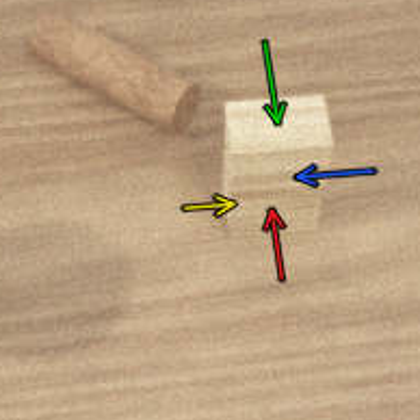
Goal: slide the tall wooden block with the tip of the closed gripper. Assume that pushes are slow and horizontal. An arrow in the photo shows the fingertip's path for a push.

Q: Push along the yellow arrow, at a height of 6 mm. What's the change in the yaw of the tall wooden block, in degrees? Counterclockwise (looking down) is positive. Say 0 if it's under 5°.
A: 0

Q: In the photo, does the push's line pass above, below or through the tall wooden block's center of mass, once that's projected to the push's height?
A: Through it

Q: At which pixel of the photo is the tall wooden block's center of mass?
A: (273, 169)

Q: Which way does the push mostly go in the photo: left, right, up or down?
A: right

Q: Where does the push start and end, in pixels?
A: From (184, 208) to (233, 204)
